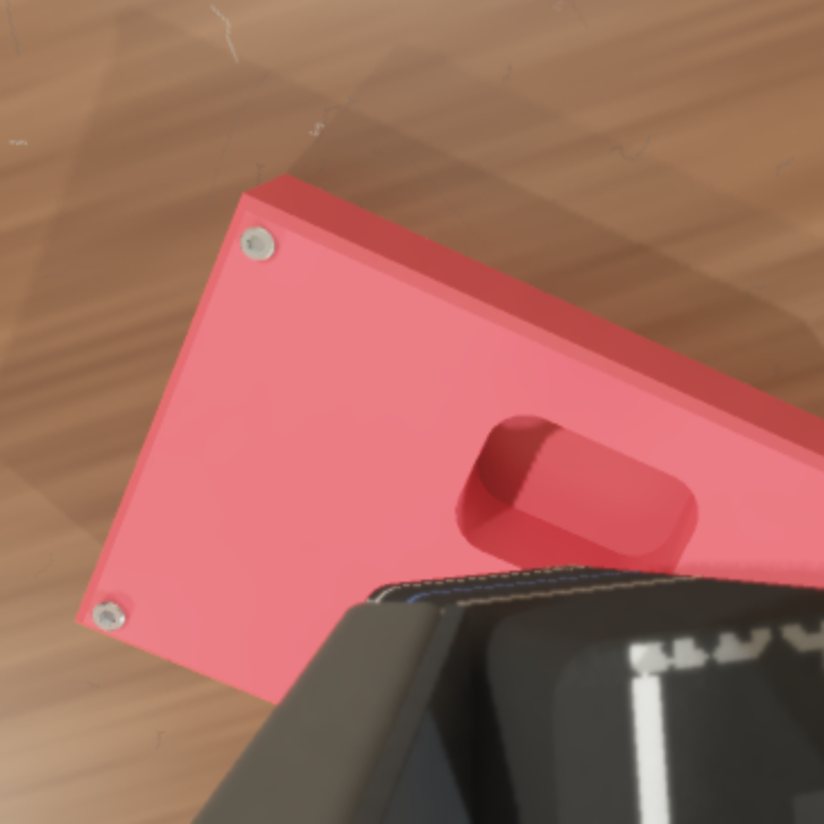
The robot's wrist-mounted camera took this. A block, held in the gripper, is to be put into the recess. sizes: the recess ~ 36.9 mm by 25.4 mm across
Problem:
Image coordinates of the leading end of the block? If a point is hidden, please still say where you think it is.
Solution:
(485, 647)
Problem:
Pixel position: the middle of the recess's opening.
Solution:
(577, 514)
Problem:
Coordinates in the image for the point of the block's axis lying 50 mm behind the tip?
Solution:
(611, 697)
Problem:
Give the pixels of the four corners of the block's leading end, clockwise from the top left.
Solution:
(363, 589), (592, 566), (600, 702), (369, 737)
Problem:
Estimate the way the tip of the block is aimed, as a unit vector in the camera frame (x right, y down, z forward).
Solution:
[-0.38, 0.17, 0.91]
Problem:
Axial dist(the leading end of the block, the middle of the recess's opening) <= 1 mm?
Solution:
no
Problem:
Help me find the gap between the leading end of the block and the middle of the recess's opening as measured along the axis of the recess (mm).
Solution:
50.3 mm
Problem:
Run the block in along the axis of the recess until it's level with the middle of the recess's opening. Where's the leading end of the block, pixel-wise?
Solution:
(540, 486)
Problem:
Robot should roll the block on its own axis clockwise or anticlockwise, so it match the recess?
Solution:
clockwise
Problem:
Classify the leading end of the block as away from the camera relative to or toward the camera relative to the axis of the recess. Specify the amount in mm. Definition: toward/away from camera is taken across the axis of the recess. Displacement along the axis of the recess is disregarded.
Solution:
toward, 2.9 mm
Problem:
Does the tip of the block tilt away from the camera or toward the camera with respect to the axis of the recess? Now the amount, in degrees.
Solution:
away, 30°
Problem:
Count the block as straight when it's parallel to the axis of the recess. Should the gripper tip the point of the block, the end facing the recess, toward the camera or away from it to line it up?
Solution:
Toward the camera
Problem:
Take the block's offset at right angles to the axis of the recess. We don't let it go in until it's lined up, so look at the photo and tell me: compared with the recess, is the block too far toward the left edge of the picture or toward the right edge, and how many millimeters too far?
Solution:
Toward the left edge, 6.9 mm
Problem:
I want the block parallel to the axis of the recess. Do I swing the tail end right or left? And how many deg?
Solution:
left, 15°
